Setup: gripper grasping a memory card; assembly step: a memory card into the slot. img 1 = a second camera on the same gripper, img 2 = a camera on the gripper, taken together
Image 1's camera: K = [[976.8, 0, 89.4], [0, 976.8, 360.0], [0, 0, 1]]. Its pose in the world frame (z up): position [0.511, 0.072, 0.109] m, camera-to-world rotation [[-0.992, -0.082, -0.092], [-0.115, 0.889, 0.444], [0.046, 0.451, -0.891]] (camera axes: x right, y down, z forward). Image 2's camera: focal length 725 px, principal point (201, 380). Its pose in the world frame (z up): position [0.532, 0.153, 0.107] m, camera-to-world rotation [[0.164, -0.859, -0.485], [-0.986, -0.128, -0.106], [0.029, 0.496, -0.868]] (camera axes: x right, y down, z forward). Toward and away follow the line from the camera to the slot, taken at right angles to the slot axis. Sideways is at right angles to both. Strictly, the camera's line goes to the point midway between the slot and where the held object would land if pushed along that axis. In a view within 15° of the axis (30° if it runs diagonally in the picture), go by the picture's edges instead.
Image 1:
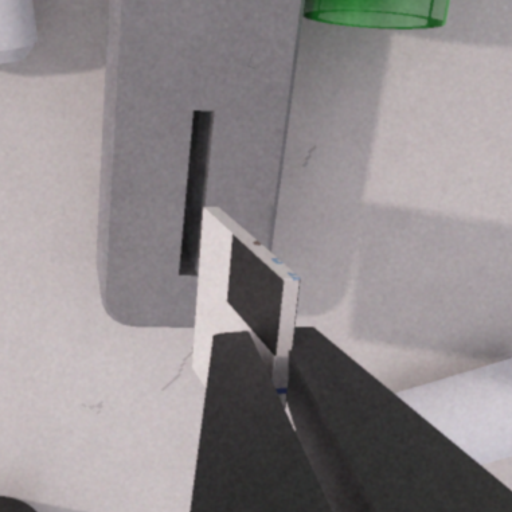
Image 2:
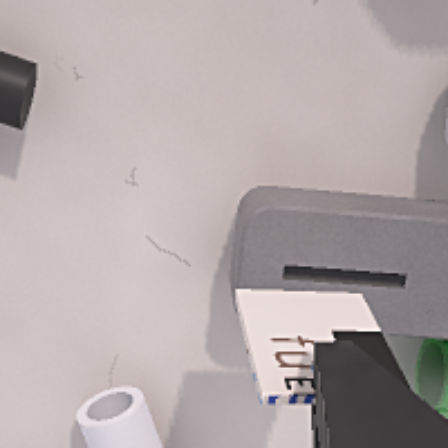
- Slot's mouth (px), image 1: (195, 196)
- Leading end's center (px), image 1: (204, 289)
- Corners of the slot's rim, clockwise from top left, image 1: (193, 110), (214, 110), (198, 275), (178, 275)
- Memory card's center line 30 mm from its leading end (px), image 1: (274, 373)
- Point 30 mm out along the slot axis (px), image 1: (231, 272)
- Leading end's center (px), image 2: (298, 295)
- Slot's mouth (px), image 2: (344, 276)
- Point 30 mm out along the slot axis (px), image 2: (381, 344)
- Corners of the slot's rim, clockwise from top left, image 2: (284, 264), (407, 274), (403, 288), (282, 279)
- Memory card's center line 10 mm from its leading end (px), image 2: (308, 323)
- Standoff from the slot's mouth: 0.0095 m
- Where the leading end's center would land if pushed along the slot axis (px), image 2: (291, 276)
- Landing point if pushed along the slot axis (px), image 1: (195, 265)

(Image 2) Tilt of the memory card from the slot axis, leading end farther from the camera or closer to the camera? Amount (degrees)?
Closer, 7.8 degrees

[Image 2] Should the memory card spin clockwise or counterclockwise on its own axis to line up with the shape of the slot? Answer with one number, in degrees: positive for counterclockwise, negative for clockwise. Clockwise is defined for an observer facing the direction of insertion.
-0.7

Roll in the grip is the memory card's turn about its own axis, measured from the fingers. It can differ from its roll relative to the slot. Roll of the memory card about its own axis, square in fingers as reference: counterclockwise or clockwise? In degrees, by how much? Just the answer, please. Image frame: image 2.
Clockwise, 6.2 degrees

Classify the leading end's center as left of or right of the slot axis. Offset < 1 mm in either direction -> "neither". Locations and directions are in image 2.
Left

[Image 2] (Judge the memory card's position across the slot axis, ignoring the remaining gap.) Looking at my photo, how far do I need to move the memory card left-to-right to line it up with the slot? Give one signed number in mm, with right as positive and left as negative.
+9.5 mm

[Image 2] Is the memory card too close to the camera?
Yes.

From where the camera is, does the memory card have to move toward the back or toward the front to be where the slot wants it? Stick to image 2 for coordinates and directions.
back

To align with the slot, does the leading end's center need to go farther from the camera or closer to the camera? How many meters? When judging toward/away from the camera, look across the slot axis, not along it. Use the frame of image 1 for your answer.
Closer, 0.0100 m

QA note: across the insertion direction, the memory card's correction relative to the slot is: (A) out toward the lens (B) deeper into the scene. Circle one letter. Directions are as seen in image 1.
A
